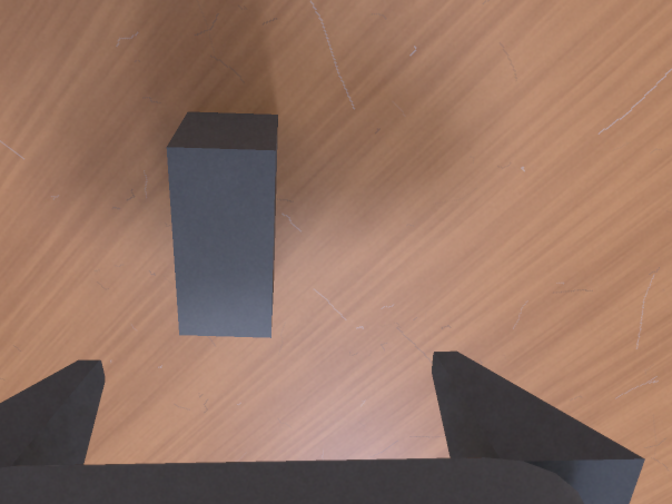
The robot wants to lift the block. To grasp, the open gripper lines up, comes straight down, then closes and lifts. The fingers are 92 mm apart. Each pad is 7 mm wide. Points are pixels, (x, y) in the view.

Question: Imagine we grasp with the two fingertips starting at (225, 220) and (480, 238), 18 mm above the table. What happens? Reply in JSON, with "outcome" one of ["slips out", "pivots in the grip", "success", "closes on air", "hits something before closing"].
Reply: {"outcome": "hits something before closing"}
